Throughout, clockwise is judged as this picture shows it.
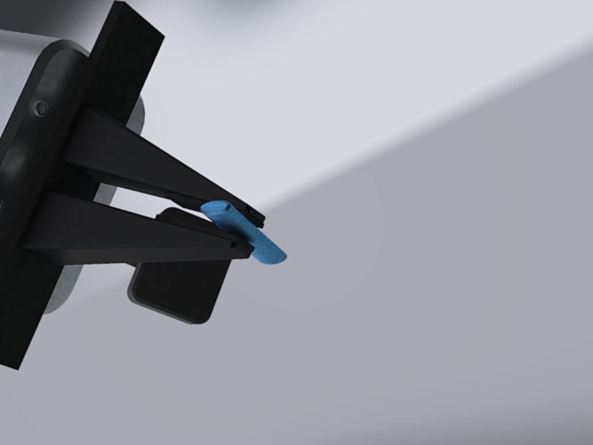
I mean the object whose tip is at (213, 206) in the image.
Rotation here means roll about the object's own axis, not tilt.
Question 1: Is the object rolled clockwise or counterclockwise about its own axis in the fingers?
Counterclockwise
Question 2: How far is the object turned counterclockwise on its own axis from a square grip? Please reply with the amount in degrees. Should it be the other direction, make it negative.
14.9
